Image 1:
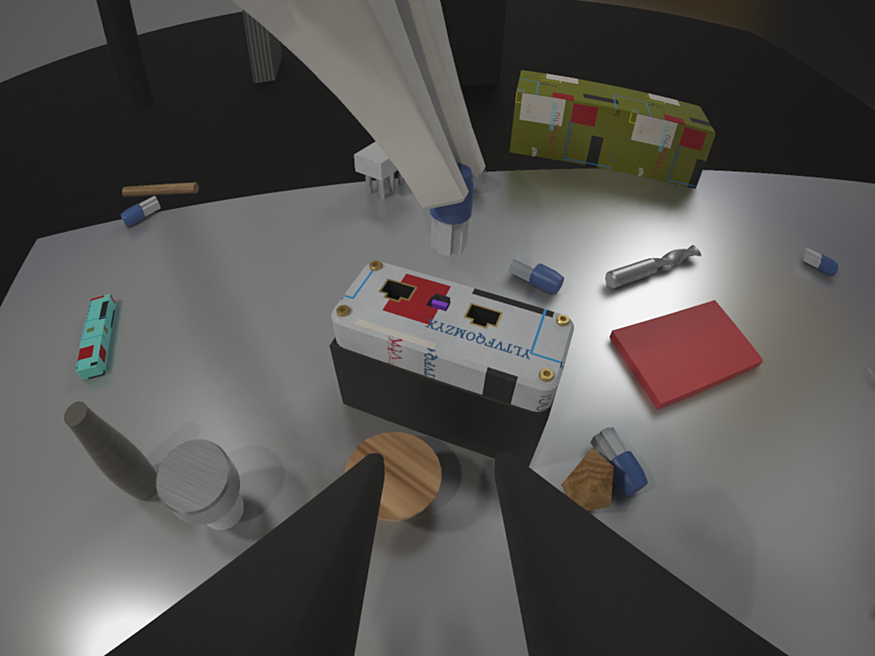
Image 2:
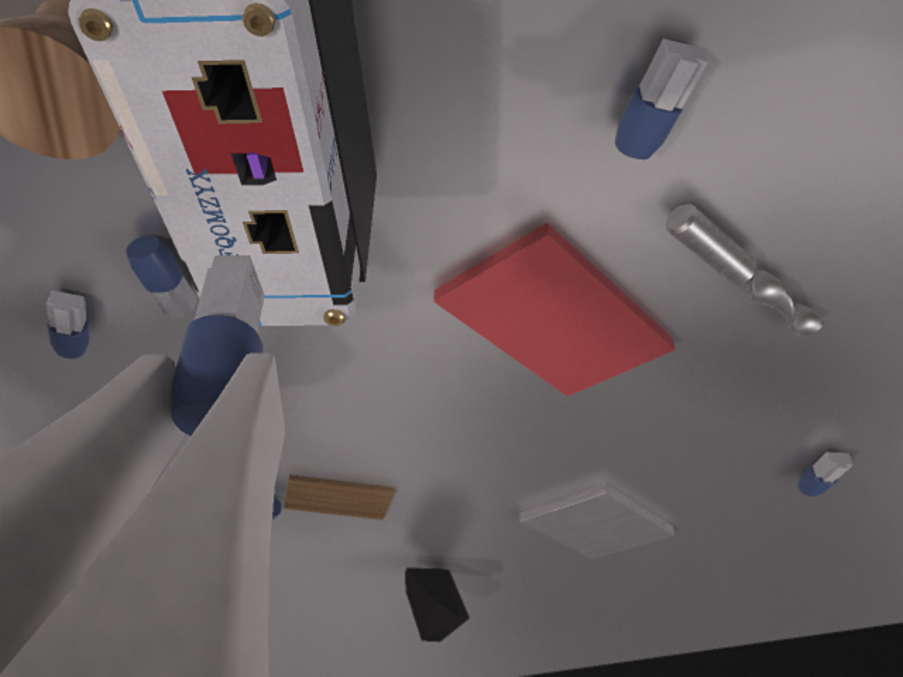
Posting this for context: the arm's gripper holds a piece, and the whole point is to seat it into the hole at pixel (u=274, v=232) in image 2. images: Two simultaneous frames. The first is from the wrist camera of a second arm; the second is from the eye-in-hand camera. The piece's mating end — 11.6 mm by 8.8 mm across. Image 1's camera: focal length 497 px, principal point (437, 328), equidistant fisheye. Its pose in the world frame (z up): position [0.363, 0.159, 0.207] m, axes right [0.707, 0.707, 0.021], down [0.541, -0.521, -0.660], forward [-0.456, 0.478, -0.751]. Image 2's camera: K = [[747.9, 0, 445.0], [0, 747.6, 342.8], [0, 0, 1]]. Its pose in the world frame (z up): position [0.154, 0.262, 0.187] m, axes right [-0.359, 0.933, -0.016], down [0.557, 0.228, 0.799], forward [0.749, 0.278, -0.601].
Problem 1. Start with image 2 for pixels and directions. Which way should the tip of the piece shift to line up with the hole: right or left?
right

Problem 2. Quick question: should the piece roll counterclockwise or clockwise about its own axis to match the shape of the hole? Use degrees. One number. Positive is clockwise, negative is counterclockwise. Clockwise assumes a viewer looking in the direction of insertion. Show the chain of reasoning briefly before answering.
Across its tip, its midline runs from (217, 275) to (263, 274)
Matched to the hole, that would run from (217, 275) to (263, 274)
So it's rolled about 0°
Final answer: 0

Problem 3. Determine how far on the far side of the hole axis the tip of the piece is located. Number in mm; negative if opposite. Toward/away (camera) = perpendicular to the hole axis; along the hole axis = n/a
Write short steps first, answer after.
Image 2: tip at (240, 275), hole at (274, 232)
Image 1: tip at (448, 246), hole at (483, 314)
Let g be the gap along the axis, d the offset away from image 2's camera, and s the offset to the right in image 2
s ≈ -4.7 mm
In image 2 it looks 9.4 mm out along the axis: 0.72 g + 0.69 d + 0.01 s = 9.4
In image 1 it looks 23.0 mm out along the axis: 0.69 g - 0.41 d + 0.6 s = 23.0
Solving: g = 28.1 mm, d = -15.7 mm
Final answer: -15.7
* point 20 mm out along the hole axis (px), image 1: (488, 277)
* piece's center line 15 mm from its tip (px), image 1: (450, 213)
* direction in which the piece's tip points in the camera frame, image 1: [-0.03, 0.66, 0.75]
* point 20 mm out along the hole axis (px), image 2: (260, 298)
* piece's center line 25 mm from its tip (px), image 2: (214, 385)
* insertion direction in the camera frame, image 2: [0.02, -0.80, 0.60]
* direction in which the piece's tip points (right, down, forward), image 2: [0.01, -0.81, 0.59]
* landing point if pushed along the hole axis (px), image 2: (264, 177)
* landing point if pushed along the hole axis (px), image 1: (446, 300)

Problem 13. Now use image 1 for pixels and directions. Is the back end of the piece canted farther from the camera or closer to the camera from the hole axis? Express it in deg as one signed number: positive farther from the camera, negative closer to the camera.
0
